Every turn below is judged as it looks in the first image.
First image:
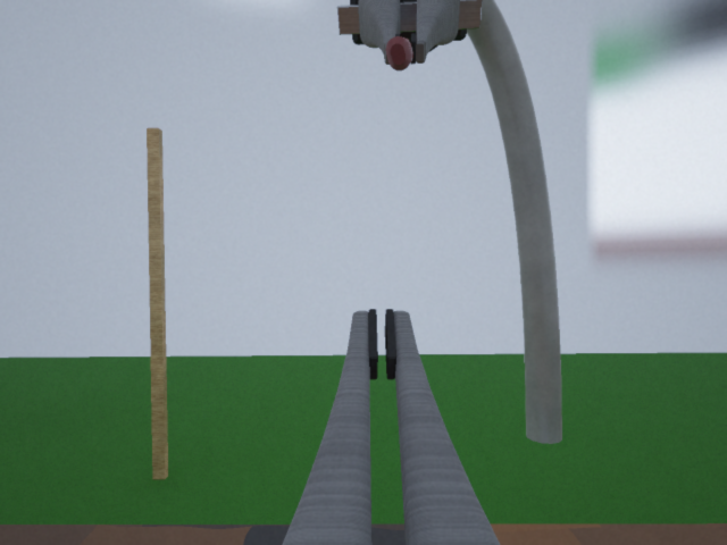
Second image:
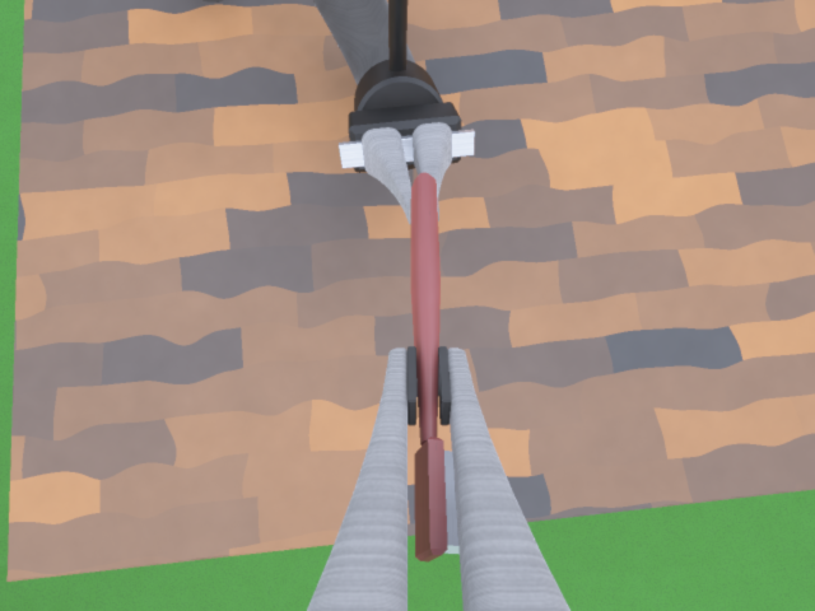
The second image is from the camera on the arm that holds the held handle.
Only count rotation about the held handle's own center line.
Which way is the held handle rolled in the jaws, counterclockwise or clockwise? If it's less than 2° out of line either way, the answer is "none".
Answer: counterclockwise
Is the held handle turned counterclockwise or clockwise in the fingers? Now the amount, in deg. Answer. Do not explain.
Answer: counterclockwise, 16°
